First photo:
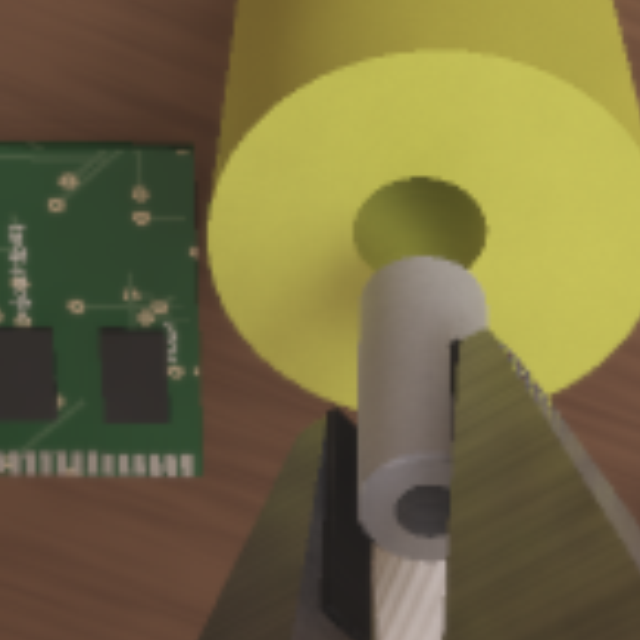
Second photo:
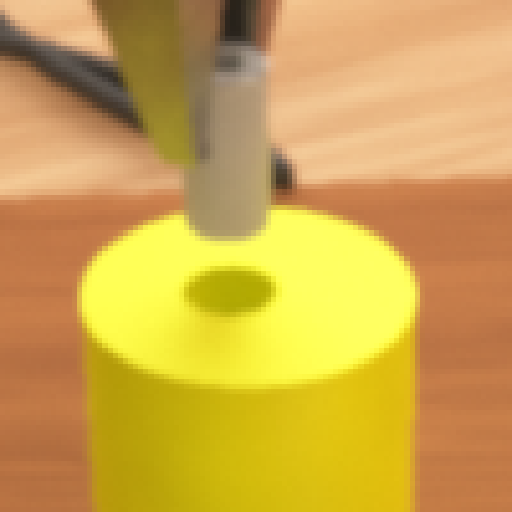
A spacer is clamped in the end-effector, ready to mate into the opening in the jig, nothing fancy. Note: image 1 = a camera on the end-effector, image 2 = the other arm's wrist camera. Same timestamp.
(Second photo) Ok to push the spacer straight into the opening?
Yes. It's lined up and straight, so push it straight in.
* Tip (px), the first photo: [422, 307]
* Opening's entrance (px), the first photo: [419, 232]
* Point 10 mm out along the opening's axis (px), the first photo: [422, 306]
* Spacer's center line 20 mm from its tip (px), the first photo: [429, 486]
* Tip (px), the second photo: [228, 220]
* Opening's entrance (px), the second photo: [230, 290]
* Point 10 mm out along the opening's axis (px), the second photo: [228, 222]
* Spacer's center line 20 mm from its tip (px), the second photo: [223, 79]
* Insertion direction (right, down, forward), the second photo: [0.08, 0.89, 0.45]
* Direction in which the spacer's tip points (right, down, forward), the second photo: [0.08, 0.89, 0.46]
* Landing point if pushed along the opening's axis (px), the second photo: [230, 290]
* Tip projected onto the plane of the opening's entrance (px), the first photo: [419, 232]
